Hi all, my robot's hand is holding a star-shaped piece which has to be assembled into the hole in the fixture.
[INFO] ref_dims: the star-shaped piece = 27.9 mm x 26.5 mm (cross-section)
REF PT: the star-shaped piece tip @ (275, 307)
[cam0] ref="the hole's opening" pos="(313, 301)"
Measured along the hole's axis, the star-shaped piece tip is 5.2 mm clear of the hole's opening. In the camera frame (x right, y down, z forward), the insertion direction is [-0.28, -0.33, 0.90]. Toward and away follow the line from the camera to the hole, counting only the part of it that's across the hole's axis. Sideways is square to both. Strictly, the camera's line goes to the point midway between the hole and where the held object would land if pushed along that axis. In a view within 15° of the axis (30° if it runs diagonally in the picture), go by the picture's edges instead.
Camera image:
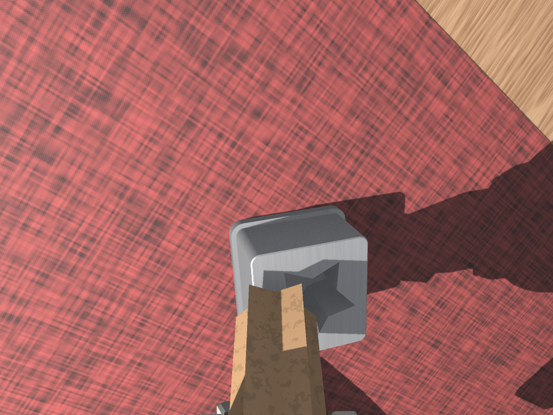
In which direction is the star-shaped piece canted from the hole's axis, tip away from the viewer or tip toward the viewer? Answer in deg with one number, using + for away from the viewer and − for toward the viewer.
-9
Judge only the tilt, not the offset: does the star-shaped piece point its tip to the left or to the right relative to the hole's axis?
right
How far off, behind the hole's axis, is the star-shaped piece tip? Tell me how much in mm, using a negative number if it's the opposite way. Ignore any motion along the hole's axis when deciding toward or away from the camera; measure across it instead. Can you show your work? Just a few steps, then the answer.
Tip at (275, 307), hole at (313, 301)
Gap along the axis ≈ 5.2 mm
Pushed straight in, it lands at (271, 300)
Its miss has a component of 23.6 px toward the viewer
Scale that way ≈ 2.28 px/mm
Offset = 23.6 / 2.28 = 10.4 mm
Answer: -10.4
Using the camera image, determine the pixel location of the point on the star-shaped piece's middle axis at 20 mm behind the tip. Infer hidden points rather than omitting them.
(276, 358)
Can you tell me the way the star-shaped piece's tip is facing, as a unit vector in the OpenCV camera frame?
[-0.02, -0.61, 0.80]
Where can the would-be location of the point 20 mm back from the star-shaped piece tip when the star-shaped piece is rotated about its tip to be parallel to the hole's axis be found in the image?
(294, 343)
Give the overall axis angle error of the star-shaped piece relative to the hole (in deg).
23 degrees
